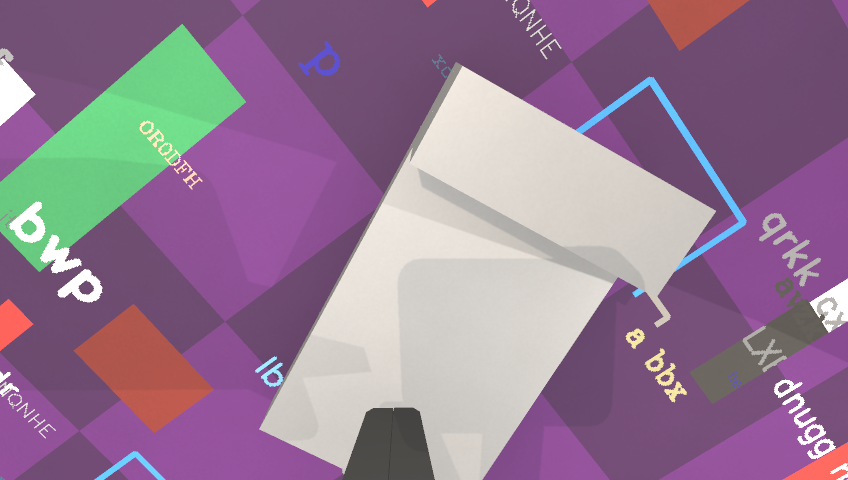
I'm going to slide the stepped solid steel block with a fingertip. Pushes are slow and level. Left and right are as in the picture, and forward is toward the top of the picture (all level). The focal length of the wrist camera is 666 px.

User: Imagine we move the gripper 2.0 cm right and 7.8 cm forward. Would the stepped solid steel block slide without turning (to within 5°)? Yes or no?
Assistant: No

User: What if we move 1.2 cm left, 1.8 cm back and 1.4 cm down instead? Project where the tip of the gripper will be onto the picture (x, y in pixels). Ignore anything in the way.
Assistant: (351, 447)
